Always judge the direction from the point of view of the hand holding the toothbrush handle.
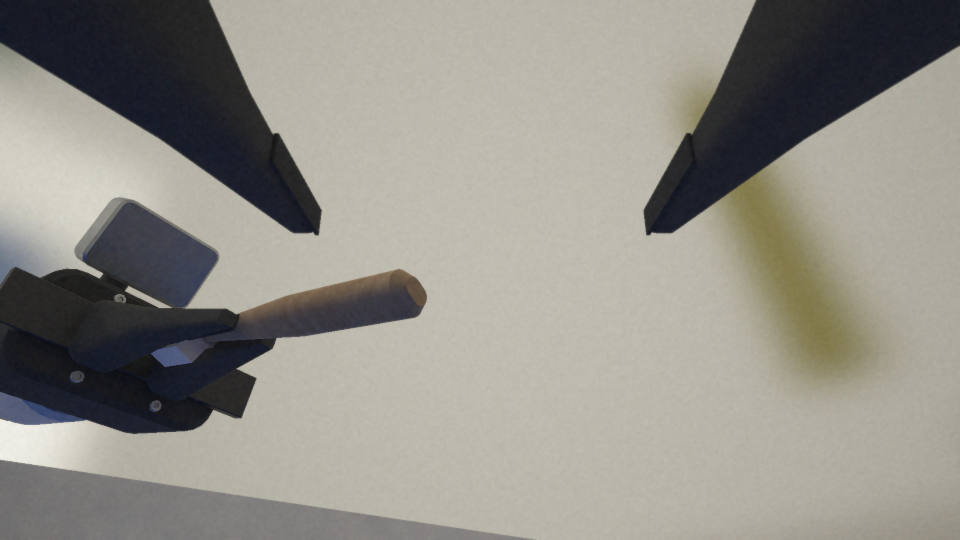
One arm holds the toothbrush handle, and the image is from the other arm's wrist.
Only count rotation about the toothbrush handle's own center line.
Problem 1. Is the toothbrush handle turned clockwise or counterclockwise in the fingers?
counterclockwise
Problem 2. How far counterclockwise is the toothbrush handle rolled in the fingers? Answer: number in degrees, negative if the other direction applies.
21
